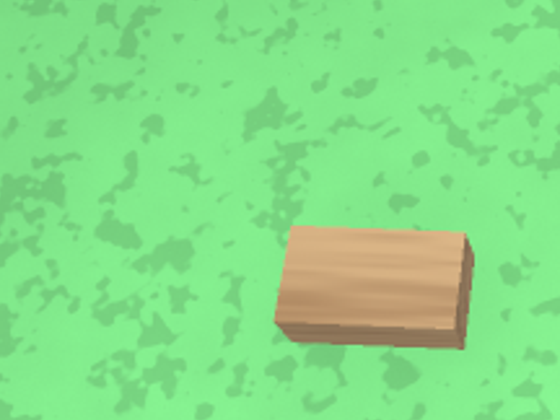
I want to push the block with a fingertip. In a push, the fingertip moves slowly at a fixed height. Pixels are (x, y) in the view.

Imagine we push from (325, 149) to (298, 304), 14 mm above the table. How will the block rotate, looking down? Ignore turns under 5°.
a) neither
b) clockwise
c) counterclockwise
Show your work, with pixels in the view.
In the view, it goes mostly down.
The center of mass is at (378, 287). Projected to the push's height, it's at (374, 282).
The push's line passes left of the center of mass.
Pushing down, left of the center of mass, turns it counterclockwise.
Answer: c
